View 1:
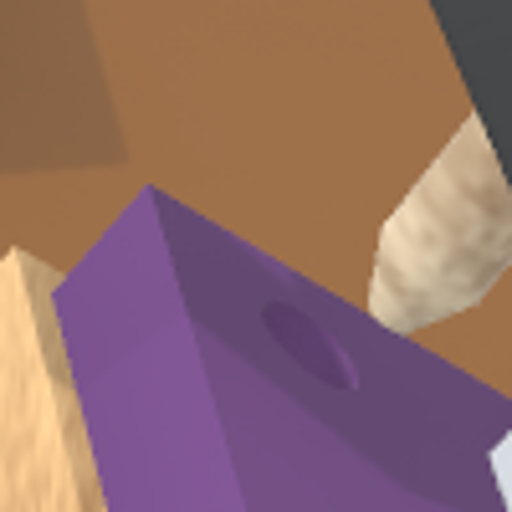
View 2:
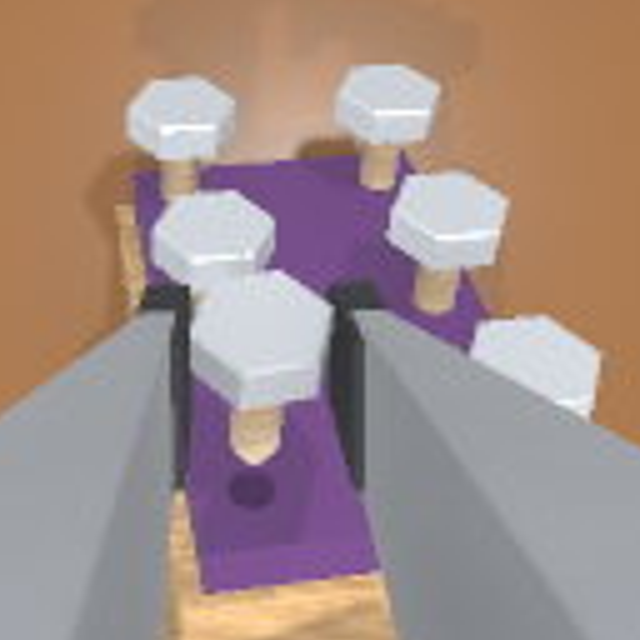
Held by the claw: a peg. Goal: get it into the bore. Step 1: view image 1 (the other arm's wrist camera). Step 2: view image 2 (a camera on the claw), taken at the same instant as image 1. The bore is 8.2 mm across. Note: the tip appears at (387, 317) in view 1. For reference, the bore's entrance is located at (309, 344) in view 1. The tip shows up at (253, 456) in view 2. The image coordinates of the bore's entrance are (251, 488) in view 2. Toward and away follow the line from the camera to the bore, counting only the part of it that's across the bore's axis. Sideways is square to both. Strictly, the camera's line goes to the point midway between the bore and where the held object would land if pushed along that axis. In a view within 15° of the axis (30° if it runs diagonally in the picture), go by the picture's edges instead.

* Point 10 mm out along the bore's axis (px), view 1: (408, 236)
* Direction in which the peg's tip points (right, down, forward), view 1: [-0.55, 0.72, 0.41]
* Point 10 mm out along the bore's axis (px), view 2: (254, 447)
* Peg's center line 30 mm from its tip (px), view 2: (261, 329)
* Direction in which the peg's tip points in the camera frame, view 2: [-0.01, 0.72, 0.69]
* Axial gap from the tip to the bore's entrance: 4.7 mm
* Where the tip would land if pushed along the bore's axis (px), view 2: (252, 475)
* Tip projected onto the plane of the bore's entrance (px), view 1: (341, 368)
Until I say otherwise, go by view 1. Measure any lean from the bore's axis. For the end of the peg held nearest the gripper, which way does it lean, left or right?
left
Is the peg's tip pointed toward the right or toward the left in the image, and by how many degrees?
Toward the right, 3.7°
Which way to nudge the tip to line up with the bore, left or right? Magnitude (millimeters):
Left, 2.6 mm
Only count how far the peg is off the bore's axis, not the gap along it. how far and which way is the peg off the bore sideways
2.6 mm right
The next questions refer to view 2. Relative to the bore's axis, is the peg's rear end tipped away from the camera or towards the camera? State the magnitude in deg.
Towards, 3.9°
